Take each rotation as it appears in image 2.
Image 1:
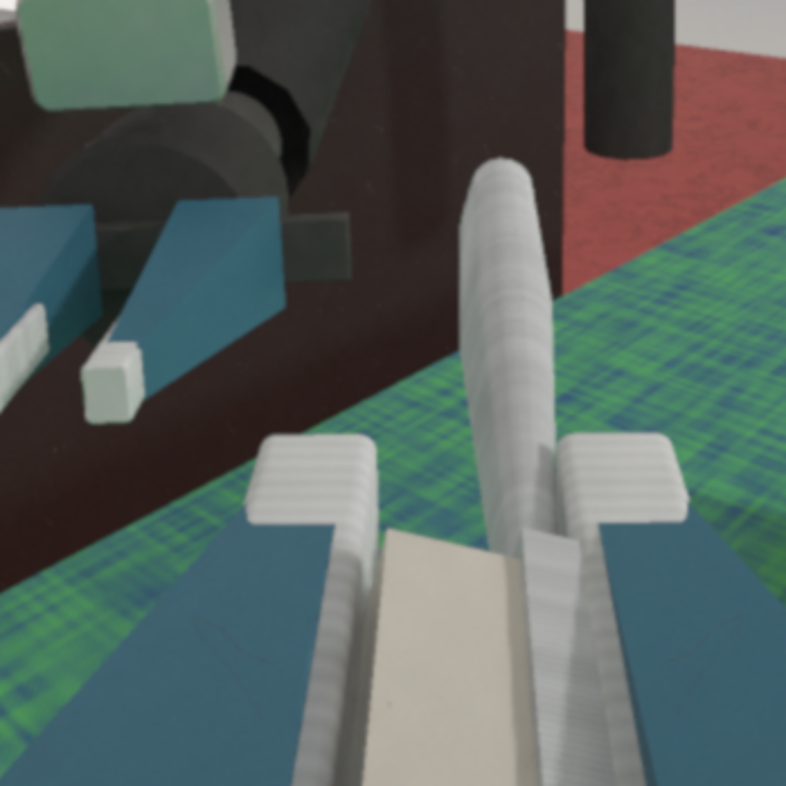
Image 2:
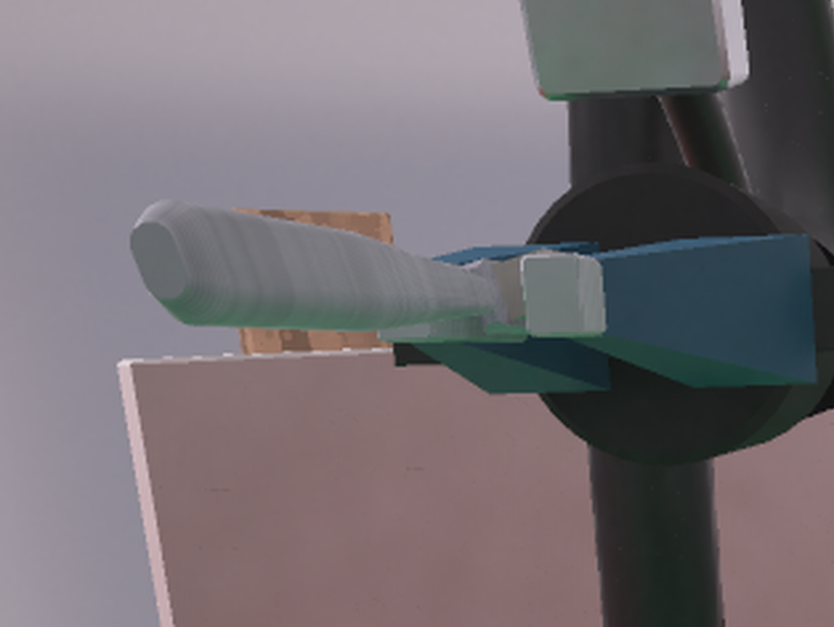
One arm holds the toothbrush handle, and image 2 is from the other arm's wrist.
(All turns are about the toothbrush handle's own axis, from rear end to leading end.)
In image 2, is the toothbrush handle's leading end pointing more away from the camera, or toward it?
Toward
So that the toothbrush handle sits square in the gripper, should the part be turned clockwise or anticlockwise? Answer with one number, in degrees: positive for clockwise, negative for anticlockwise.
15.4
